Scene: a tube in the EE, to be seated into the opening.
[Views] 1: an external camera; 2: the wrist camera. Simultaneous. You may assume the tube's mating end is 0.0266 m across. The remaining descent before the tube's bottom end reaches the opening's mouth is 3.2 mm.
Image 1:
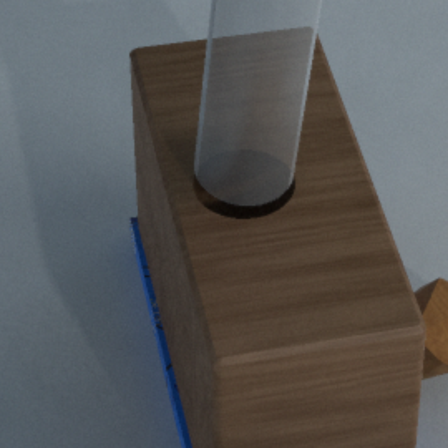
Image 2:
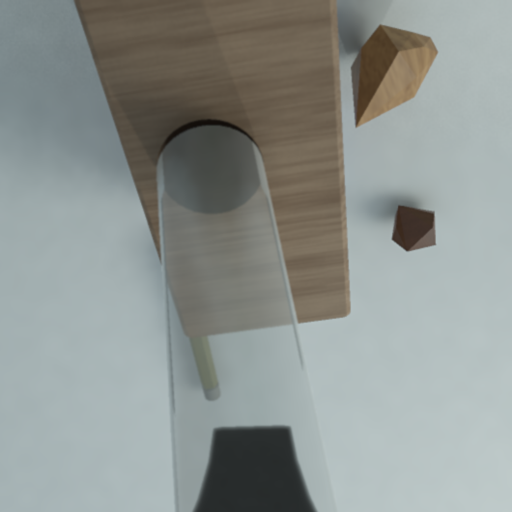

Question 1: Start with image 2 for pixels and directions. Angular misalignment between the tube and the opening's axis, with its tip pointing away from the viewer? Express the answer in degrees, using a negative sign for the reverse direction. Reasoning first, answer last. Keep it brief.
If it were straight, the tube would be seen about 31° from end-on
It's seen about 38° from end-on
Its back end leans 38 - 31 = 7° away from the viewer, so its tip points toward the viewer
Answer: -7
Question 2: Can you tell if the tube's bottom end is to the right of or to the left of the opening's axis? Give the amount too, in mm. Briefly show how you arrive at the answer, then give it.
Tip at [210, 169], opening at [210, 169]
Gap along the axis ≈ 3.2 mm
Pushed straight in, it lands at [210, 163]
Its miss has a component of 0.4 px to the left
Scale that way ≈ 3.93 px/mm
Offset = 0.4 / 3.93 = 0.1 mm
Answer: 0.1 mm left
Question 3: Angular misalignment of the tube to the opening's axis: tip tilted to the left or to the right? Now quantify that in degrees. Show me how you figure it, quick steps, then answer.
Tip at [210, 169]
50 mm back along its center line: [230, 324]
If it were straight, that would be at [209, 307]
The difference has a component of 22.2 px to the right
At about 5.02 px/mm, that's 22.2 / 5.02 = 4.4 mm
Its back end leans asin(4.4 / 50) = 5° that way, so its tip points to the left
Answer: 5 deg left
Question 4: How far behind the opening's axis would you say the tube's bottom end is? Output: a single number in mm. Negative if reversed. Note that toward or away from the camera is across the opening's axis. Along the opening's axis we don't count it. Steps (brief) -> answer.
Image 2: tip at [210, 169], opening at [210, 169]
Image 1: tip at [243, 170], opening at [244, 183]
Let g be the gap along the axis, d the offset away from image 2's camera, and s the offset to the right in image 2
s ≈ -0.1 mm
In image 2 it looks 0.1 mm out along the axis: 0.52 g + 0.86 d = 0.1
In image 1 it looks 3.5 mm out along the axis: 0.73 g - 0.68 d = 3.5
Solving: g = 3.1 mm, d = -1.8 mm
Answer: -1.8
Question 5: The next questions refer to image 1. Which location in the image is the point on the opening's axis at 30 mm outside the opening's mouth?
[244, 97]
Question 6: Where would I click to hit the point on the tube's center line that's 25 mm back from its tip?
[252, 106]
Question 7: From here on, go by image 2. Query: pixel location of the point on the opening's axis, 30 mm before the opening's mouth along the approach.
[210, 241]
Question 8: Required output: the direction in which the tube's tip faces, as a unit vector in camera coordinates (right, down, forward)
[-0.12, -0.80, 0.59]
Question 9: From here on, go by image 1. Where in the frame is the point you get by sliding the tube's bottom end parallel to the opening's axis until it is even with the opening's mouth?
[243, 178]
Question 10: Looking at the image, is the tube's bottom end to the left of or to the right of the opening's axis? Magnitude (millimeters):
0.1 mm left
